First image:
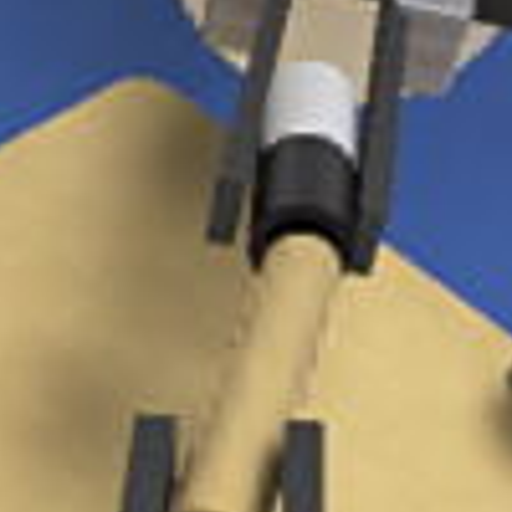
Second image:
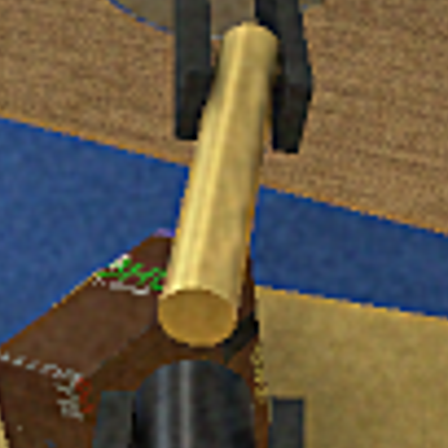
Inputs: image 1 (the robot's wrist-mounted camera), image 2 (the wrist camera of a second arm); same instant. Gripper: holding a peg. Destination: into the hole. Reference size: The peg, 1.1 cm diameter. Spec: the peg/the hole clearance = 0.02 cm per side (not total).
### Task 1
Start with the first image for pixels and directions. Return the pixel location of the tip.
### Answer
(302, 271)

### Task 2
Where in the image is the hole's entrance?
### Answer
(300, 250)

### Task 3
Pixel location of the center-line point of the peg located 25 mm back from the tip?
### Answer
(272, 358)

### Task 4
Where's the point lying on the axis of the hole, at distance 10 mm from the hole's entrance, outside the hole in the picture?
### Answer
(298, 289)

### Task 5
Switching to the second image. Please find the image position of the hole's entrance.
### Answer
(193, 405)

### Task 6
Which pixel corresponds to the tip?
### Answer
(196, 317)

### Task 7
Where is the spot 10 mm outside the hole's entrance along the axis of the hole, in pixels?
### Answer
(193, 358)

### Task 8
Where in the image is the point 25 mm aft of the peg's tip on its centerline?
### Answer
(219, 204)

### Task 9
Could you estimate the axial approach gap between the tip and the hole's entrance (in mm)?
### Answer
13

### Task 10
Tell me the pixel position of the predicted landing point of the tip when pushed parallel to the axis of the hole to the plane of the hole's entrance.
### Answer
(197, 376)

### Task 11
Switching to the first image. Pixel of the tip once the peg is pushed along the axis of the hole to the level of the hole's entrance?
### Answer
(304, 220)

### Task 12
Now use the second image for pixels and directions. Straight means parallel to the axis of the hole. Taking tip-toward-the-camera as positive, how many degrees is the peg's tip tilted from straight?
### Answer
-7 degrees

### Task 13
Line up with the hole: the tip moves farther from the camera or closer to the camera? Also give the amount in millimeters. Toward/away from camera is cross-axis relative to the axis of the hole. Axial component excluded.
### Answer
5 mm farther

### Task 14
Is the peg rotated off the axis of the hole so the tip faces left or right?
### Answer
left

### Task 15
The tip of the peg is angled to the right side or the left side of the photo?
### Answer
It is angled to the left side.
